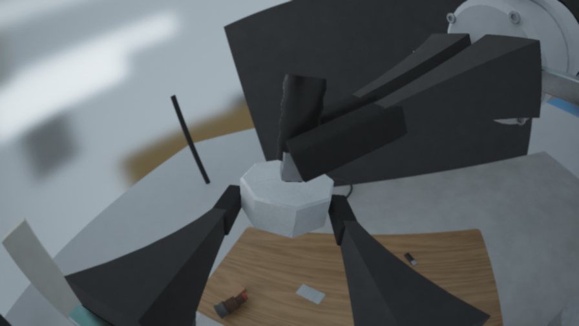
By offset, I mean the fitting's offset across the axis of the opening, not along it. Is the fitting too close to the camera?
Yes.
